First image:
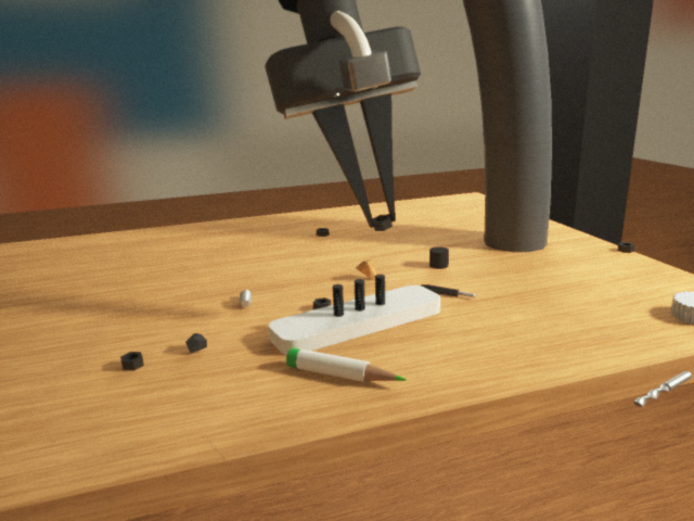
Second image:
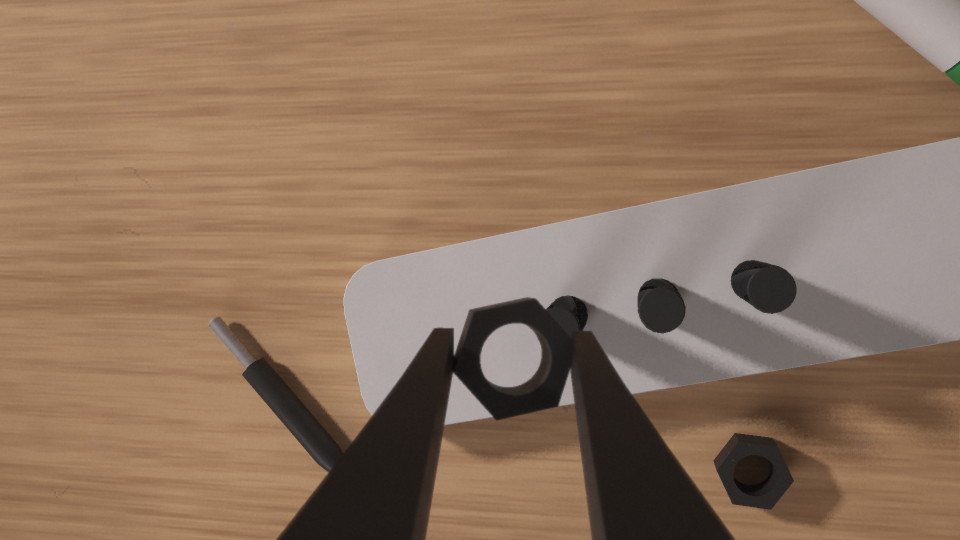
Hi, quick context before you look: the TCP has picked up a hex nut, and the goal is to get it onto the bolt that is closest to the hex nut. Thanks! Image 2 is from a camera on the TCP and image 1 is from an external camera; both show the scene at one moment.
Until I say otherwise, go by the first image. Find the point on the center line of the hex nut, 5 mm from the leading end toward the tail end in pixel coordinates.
[382, 221]
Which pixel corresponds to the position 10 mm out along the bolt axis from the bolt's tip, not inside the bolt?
[379, 265]
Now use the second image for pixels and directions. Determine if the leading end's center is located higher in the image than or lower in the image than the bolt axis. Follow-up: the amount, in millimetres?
higher, 2 mm
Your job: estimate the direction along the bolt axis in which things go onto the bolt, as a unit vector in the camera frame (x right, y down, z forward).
[0.19, -0.05, 0.98]
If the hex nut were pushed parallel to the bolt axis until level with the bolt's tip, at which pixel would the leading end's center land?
[543, 318]
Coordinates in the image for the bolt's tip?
[557, 329]
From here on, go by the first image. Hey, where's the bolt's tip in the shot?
[380, 275]
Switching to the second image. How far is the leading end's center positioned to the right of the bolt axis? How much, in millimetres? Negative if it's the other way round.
-3
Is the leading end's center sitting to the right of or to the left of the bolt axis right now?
left
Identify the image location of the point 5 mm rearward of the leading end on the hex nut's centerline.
[512, 356]
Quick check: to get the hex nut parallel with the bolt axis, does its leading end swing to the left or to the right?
right
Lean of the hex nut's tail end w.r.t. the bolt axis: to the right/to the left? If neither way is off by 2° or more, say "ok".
right
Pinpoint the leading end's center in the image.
[508, 353]
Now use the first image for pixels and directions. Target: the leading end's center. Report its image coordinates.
[383, 226]
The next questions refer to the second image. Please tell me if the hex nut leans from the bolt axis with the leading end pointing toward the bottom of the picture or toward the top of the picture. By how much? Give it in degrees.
down, 4°
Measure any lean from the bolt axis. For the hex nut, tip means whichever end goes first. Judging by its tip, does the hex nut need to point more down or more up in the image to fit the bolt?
up
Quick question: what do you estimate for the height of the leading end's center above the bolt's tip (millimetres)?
47 mm
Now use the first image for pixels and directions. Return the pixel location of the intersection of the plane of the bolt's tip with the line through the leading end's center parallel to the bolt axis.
[384, 276]
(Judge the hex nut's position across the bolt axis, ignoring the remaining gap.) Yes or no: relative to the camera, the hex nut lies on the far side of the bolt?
No
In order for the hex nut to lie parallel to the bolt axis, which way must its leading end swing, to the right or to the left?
left
